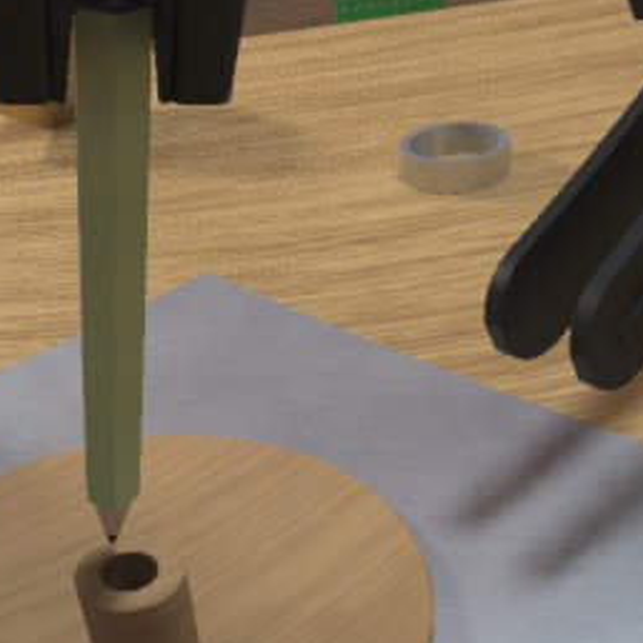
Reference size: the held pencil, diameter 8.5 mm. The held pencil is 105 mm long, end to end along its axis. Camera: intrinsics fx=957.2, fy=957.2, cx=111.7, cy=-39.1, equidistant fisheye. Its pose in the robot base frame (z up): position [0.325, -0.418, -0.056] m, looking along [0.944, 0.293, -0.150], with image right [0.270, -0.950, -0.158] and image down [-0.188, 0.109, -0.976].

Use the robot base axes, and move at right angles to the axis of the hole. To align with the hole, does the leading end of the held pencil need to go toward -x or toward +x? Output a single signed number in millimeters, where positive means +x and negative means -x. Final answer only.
-4.7
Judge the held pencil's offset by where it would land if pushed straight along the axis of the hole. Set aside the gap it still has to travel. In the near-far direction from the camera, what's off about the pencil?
It's too far from the camera.
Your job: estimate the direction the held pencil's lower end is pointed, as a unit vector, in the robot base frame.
[0.20, 0.22, -0.96]
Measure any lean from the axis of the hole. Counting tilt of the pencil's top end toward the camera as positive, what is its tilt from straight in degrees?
16°
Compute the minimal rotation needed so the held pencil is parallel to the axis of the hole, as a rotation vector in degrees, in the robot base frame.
[-13, 11, 0]
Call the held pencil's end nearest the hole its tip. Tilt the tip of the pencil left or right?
Right
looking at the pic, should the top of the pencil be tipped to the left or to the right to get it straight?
left
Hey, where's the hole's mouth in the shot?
[129, 570]
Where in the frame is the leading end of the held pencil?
[112, 541]
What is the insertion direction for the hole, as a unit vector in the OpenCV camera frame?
[0.16, 0.98, 0.15]
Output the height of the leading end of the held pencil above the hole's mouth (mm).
1.7 mm
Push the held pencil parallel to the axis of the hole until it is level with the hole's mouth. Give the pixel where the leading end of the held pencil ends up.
[113, 548]
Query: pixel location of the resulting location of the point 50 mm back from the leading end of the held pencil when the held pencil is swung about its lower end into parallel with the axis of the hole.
[52, 273]
